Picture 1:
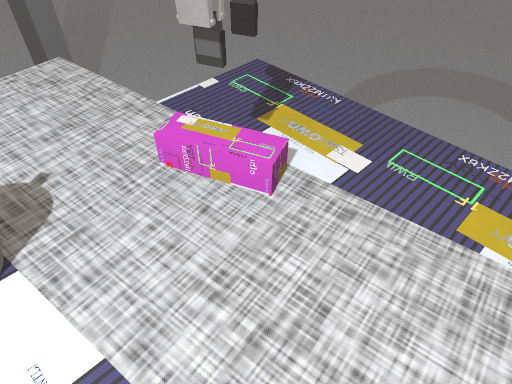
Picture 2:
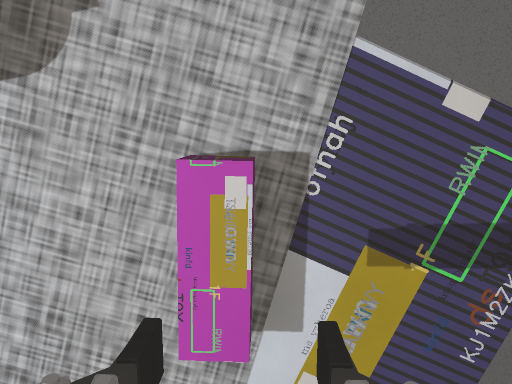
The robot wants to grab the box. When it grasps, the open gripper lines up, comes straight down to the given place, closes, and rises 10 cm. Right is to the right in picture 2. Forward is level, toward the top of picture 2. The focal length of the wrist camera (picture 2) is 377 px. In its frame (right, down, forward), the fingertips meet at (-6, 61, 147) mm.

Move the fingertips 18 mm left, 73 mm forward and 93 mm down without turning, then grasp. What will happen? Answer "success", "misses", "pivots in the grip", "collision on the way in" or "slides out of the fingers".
success

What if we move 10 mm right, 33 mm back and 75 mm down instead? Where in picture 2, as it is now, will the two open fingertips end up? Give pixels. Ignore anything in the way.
(215, 325) and (315, 327)

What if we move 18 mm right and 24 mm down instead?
(217, 316) and (351, 319)

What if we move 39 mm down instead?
(184, 301) and (306, 303)

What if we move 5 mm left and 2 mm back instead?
(150, 350) and (303, 353)

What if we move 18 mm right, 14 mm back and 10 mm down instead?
(212, 363) and (355, 366)

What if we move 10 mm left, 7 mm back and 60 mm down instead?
(175, 297) and (284, 298)

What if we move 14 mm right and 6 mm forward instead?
(197, 331) and (353, 334)

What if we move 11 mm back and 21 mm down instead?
(176, 341) and (310, 344)
